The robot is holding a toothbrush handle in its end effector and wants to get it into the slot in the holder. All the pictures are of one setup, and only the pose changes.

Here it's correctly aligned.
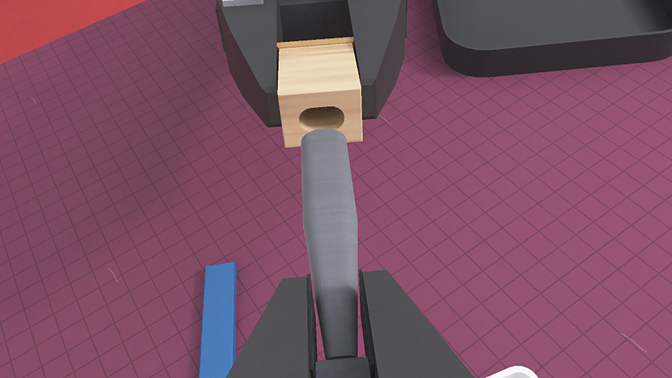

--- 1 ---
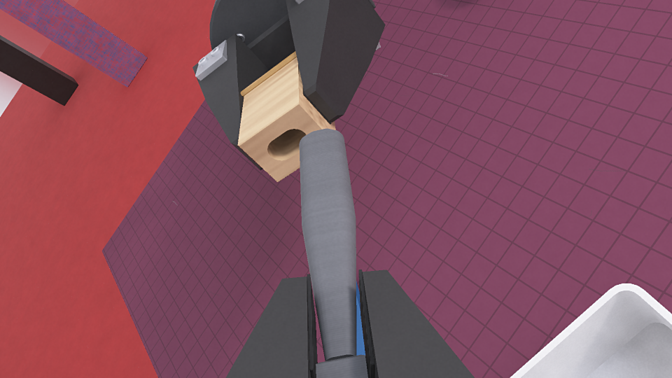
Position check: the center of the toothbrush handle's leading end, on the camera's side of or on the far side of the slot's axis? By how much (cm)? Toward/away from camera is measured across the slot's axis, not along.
1.05 cm to the camera's side
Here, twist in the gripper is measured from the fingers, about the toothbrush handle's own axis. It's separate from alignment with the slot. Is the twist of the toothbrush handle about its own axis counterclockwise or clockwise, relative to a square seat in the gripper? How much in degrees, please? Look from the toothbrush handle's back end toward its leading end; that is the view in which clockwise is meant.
9 degrees counterclockwise
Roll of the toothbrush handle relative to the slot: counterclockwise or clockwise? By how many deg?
24 degrees clockwise
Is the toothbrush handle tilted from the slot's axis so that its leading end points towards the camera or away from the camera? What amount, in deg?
0 degrees
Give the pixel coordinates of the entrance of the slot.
(287, 145)
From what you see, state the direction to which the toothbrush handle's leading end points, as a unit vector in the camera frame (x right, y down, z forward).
[-0.07, -0.62, 0.78]

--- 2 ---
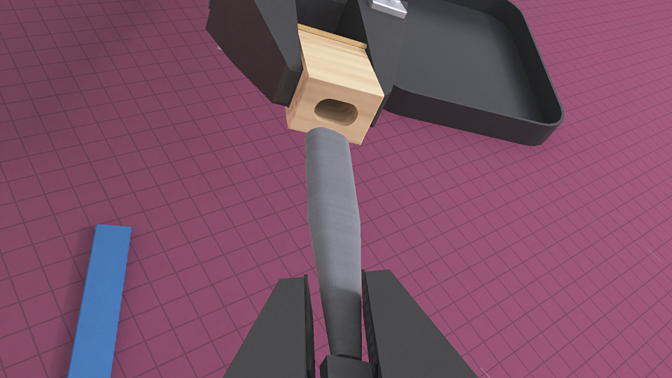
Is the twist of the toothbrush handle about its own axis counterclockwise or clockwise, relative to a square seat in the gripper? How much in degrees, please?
26 degrees clockwise
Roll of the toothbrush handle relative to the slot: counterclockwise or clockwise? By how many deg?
2 degrees clockwise
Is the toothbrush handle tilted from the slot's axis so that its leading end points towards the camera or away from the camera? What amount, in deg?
3 degrees away
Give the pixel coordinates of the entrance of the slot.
(336, 112)
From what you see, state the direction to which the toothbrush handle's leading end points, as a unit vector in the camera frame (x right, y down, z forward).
[-0.06, -0.63, 0.78]

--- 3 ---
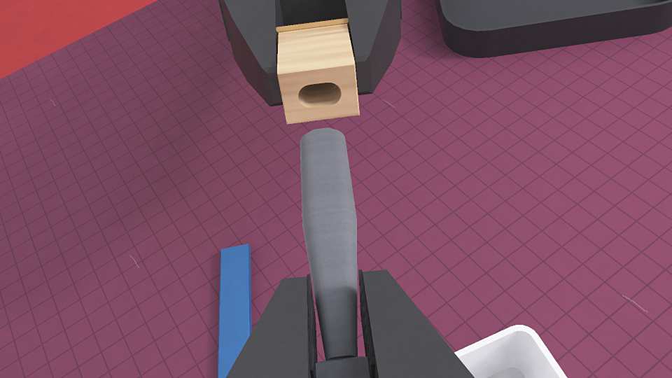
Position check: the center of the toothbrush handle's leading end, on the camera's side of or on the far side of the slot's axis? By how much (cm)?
0.01 cm to the far side
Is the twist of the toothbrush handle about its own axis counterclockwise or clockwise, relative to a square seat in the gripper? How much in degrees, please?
3 degrees counterclockwise
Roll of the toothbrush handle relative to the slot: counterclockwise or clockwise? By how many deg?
0 degrees
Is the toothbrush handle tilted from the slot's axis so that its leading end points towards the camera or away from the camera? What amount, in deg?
0 degrees
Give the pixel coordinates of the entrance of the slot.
(319, 95)
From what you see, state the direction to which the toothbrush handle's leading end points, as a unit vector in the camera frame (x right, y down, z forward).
[-0.07, -0.63, 0.77]

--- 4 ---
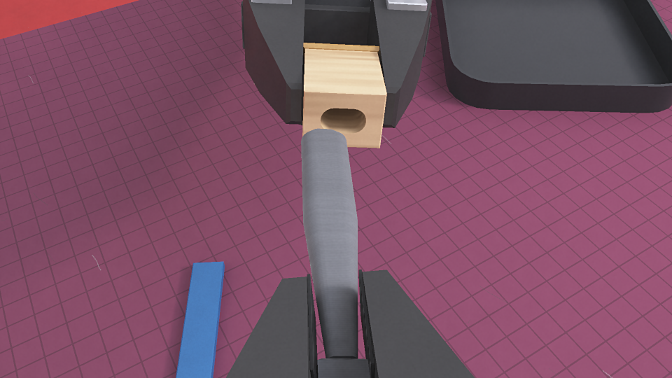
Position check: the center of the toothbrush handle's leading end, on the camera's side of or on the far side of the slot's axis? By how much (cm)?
0.07 cm to the camera's side
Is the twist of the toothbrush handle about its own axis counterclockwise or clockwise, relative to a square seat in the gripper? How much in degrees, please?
9 degrees clockwise
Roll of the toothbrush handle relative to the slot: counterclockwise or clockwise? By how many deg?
2 degrees clockwise
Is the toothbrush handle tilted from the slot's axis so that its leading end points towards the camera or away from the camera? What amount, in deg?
2 degrees towards
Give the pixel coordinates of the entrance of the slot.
(343, 120)
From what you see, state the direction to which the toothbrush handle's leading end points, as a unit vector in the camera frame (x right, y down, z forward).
[-0.06, -0.63, 0.78]

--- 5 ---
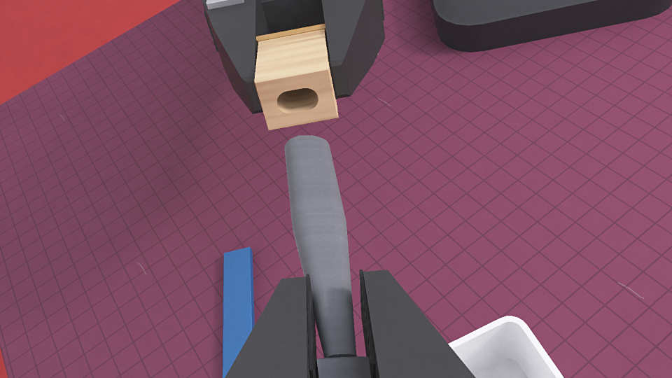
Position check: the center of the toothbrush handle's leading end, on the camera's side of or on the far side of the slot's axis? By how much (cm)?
0.23 cm to the camera's side
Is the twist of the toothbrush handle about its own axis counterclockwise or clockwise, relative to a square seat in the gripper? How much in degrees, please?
9 degrees clockwise
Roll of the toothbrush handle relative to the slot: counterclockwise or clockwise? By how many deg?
16 degrees clockwise
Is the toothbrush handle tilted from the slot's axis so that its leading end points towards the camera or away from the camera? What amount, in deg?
2 degrees away
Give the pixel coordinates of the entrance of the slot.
(297, 100)
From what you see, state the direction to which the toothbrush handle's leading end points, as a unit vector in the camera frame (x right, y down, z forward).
[-0.13, -0.60, 0.79]

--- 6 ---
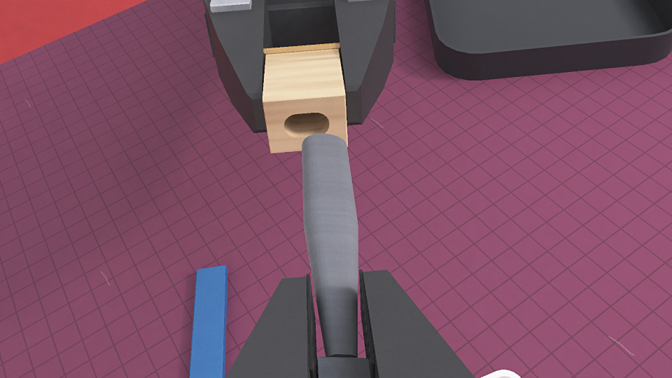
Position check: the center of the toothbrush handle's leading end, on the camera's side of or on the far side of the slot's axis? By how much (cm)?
0.02 cm to the camera's side
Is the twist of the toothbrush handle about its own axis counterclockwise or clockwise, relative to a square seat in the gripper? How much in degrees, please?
11 degrees clockwise
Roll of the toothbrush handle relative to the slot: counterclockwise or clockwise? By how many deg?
11 degrees clockwise
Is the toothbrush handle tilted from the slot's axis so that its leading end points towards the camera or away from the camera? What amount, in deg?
2 degrees away
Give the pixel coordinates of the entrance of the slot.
(306, 125)
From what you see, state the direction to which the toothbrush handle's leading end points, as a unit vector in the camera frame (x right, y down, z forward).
[-0.06, -0.61, 0.79]

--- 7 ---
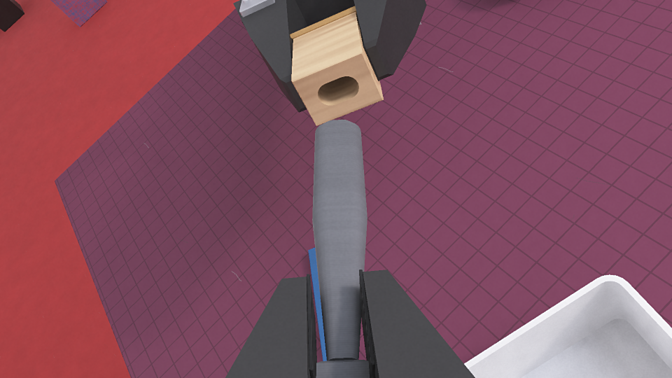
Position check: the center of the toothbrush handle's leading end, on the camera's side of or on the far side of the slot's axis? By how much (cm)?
0.36 cm to the camera's side
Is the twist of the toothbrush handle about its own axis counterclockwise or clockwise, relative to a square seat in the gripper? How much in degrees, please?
0 degrees
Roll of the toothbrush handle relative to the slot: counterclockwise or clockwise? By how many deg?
21 degrees clockwise
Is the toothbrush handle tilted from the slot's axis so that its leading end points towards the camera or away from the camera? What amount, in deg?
1 degree towards
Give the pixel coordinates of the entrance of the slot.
(338, 91)
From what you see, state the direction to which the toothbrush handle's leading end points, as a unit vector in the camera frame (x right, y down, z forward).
[-0.01, -0.67, 0.75]
